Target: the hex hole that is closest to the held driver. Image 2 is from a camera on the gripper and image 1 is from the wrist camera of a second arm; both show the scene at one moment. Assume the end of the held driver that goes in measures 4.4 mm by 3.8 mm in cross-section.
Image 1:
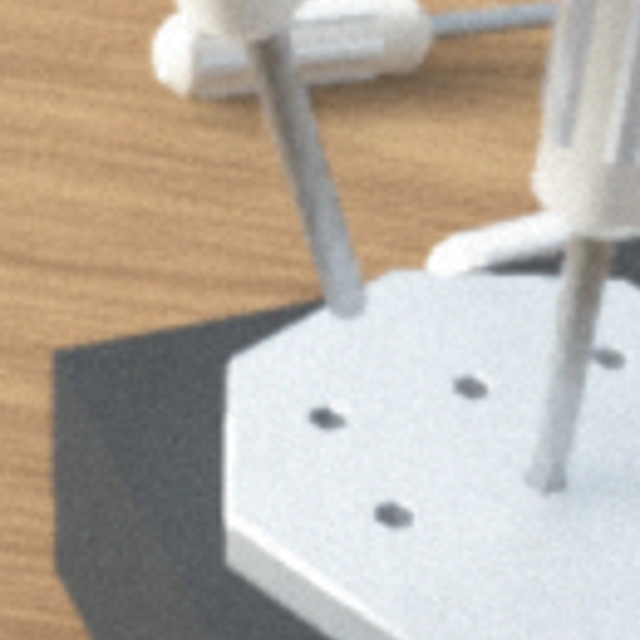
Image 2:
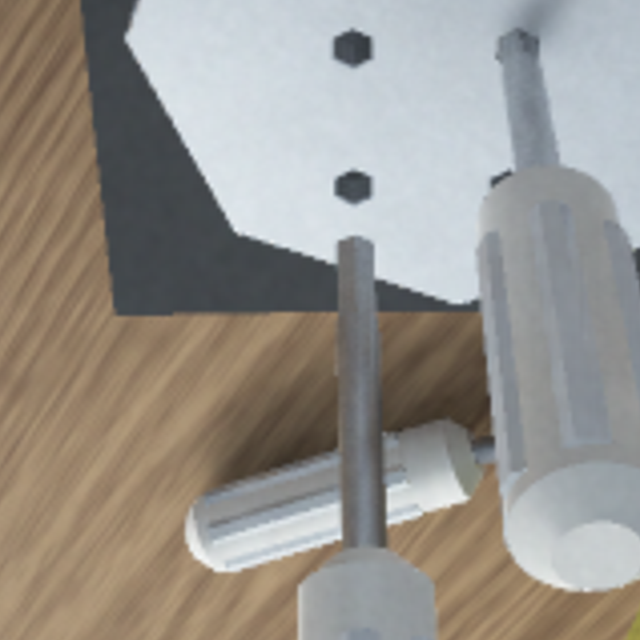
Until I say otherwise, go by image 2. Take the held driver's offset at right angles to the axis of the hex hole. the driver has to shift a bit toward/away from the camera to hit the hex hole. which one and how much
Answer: away, 1 mm
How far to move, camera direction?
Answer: 1 mm away from the camera.
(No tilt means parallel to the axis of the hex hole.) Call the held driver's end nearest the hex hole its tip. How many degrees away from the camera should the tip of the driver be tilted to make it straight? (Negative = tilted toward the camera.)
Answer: 20°
